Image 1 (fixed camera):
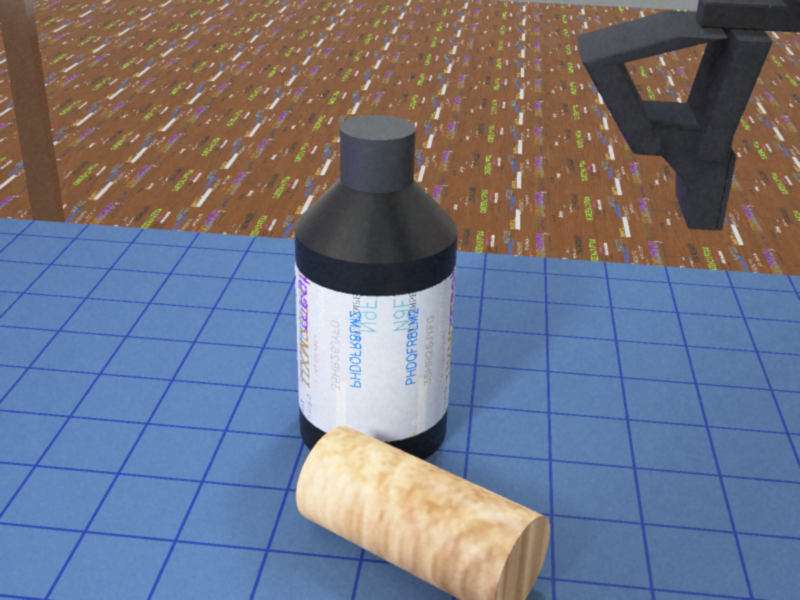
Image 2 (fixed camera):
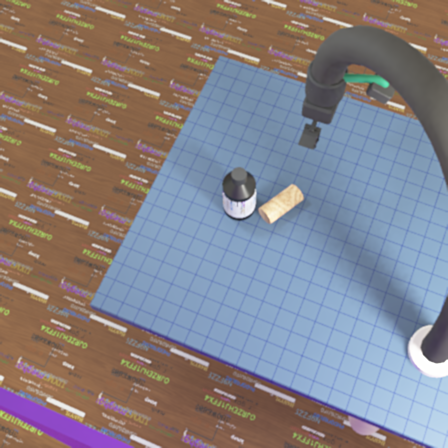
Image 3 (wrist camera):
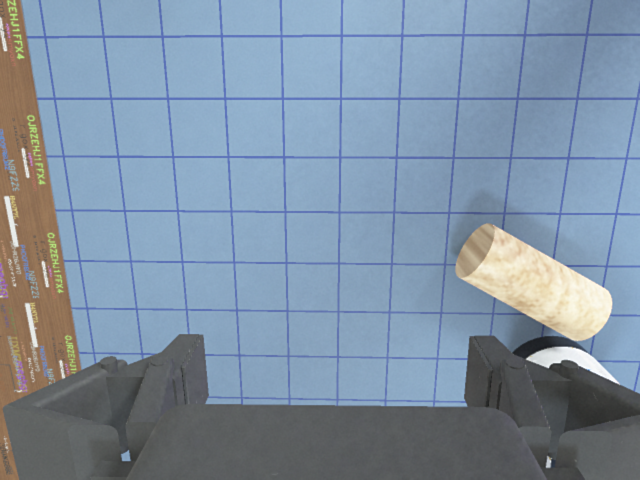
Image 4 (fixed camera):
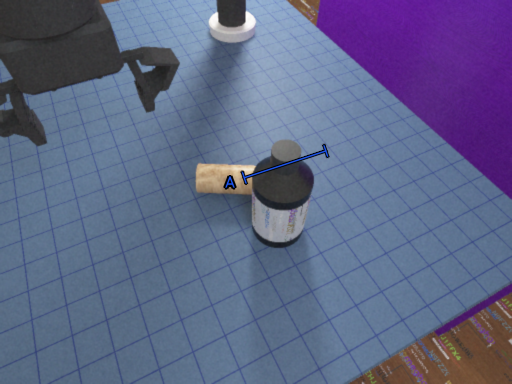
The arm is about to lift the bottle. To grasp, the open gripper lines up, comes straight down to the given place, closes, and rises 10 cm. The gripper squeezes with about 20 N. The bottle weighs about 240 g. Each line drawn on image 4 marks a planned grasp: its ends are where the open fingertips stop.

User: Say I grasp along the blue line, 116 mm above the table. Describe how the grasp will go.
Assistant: It's held firmly, and lifts cleanly.
